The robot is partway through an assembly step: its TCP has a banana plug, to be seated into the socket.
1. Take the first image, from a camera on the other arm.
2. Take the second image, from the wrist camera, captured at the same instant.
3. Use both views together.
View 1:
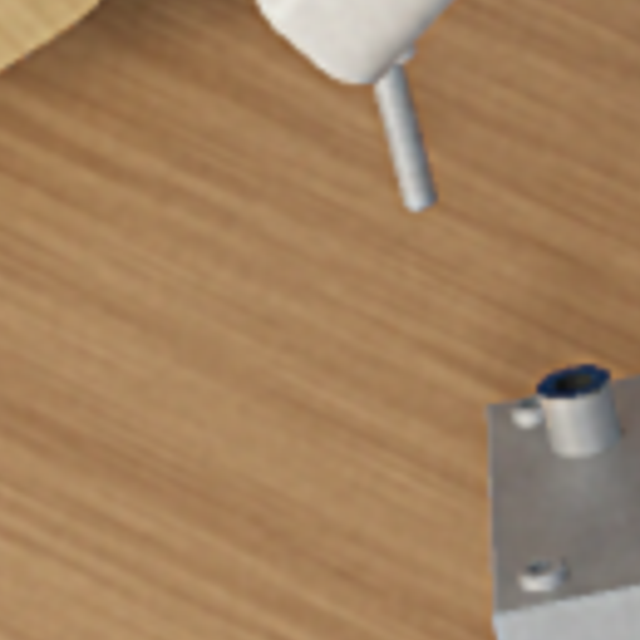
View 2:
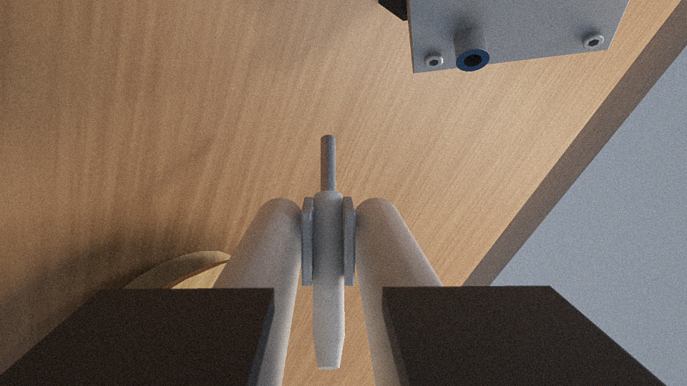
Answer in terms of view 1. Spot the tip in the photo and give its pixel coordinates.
[422, 206]
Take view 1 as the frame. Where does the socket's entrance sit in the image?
[573, 382]
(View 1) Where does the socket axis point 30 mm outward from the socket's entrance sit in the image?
[509, 115]
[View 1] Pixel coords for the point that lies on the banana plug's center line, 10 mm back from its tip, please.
[401, 124]
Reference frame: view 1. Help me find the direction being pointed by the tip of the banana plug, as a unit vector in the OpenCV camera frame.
[0.15, 0.82, 0.55]
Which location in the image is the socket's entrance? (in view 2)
[472, 60]
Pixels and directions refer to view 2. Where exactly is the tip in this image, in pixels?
[327, 137]
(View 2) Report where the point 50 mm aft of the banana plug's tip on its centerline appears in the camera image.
[328, 323]
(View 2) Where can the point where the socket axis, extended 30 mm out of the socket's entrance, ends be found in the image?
[490, 168]
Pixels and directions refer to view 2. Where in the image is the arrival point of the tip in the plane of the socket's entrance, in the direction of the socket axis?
[327, 112]
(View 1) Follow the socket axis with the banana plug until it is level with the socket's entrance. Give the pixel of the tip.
[439, 270]
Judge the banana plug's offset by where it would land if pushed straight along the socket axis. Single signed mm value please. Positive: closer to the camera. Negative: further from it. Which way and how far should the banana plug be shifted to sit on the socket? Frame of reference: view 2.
15.7
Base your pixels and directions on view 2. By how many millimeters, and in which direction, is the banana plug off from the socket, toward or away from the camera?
15.7 mm away from the camera
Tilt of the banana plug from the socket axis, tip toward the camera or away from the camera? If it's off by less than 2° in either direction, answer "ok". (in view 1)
ok
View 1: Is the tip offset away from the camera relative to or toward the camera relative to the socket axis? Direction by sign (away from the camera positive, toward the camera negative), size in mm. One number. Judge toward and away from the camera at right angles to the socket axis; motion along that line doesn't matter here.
39.6
